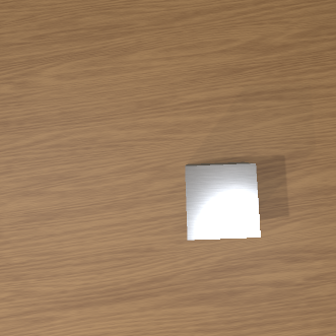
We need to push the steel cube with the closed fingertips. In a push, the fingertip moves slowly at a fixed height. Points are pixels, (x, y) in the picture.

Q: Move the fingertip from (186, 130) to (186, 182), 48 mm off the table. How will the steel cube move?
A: It slides, and turns counterclockwise by about 20° (seen from above).

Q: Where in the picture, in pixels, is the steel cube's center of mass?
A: (219, 196)

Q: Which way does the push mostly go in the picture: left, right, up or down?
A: down
